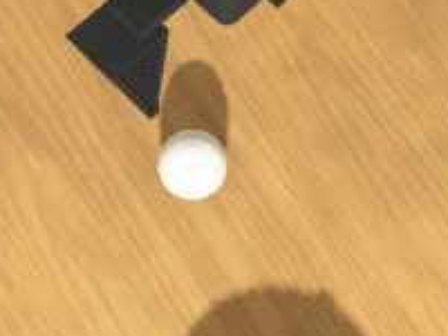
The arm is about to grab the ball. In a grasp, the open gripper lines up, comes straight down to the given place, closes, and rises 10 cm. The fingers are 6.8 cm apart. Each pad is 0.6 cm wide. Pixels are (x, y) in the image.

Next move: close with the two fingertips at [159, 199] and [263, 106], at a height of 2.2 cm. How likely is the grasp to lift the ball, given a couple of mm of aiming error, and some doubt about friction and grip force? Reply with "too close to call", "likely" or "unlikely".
too close to call
